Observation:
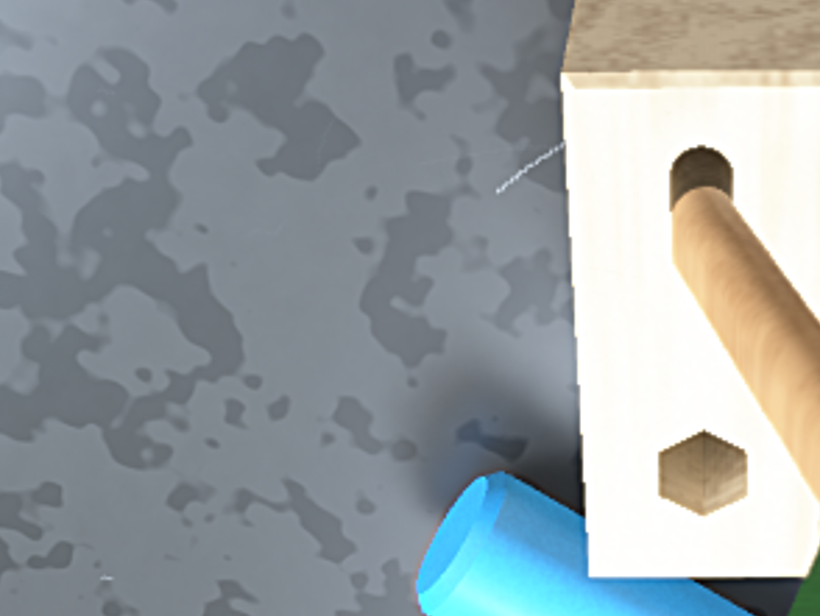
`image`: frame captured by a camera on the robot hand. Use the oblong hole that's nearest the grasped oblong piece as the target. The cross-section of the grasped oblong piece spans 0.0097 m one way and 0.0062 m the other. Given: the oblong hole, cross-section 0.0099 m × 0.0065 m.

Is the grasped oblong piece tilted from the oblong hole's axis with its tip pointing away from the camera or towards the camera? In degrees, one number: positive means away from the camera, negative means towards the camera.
0.8

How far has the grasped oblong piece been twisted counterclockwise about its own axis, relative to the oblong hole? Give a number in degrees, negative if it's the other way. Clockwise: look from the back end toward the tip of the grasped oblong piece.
-0.8

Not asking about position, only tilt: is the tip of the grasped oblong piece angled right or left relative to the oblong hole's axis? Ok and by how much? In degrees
15.0 degrees left

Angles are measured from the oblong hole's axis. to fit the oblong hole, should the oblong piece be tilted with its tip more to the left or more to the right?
right
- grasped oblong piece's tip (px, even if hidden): (701, 233)
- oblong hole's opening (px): (701, 192)
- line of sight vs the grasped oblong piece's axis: 27.7 degrees
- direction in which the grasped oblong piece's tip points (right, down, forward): [-0.27, -0.55, 0.79]
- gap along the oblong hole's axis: 9.7 mm
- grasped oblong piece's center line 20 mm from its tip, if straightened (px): (702, 331)
